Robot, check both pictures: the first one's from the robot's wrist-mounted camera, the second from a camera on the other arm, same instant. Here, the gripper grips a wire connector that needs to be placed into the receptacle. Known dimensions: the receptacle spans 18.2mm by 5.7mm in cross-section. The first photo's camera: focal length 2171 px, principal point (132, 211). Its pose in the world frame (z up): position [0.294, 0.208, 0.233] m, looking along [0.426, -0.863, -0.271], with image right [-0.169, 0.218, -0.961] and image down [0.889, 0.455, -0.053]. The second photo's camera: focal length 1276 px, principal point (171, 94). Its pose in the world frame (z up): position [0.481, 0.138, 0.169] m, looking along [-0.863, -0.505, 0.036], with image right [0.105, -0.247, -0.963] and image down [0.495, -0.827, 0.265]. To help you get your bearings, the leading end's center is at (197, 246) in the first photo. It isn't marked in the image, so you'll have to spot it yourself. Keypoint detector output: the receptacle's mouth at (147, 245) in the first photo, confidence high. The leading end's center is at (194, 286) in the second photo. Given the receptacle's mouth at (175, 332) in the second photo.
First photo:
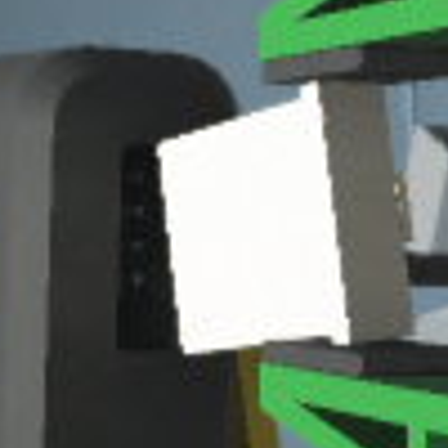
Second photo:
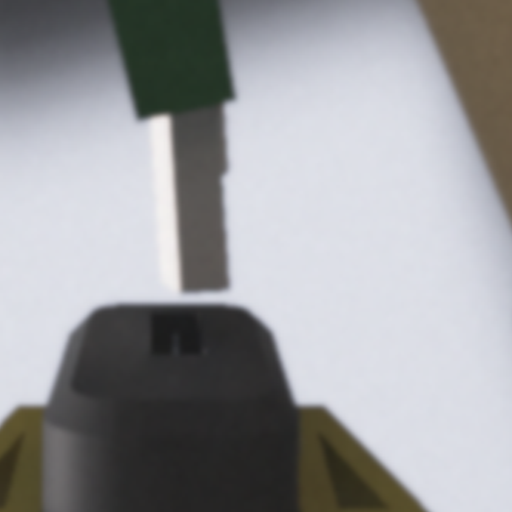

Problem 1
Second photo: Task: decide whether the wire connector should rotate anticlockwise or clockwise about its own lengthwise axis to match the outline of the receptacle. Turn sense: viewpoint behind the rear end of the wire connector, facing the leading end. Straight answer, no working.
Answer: Clockwise

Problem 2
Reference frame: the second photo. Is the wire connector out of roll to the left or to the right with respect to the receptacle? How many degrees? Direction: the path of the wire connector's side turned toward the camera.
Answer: Right, 6°
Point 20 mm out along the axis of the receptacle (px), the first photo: (280, 250)
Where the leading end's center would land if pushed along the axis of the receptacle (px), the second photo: (194, 331)
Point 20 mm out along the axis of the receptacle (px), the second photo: (175, 144)
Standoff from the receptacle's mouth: 4.8 mm
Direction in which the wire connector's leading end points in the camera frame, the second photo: [0.06, 1.00, -0.07]

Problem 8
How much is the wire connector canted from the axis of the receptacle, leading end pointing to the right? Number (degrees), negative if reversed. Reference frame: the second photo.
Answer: 4

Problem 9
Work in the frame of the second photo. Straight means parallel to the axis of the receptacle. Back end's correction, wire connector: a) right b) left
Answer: a

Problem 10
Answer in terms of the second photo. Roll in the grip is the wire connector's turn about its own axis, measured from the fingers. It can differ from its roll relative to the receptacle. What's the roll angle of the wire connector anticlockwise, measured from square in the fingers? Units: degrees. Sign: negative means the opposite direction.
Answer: 4
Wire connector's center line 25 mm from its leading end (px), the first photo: (360, 210)
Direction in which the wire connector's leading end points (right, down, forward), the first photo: [-0.46, 0.12, 0.88]

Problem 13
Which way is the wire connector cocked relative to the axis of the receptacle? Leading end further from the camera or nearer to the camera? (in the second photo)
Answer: Nearer

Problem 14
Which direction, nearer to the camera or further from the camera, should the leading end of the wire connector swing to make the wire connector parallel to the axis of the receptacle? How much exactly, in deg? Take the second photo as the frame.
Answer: Further, 7°
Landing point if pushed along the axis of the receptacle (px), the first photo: (167, 244)

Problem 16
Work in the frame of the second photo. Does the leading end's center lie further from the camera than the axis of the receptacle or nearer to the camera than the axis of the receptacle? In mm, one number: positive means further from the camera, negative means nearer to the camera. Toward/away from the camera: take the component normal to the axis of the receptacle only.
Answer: 0.1

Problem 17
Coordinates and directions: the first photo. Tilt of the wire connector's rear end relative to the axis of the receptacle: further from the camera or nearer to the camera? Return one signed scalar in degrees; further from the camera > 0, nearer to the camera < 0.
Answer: -4
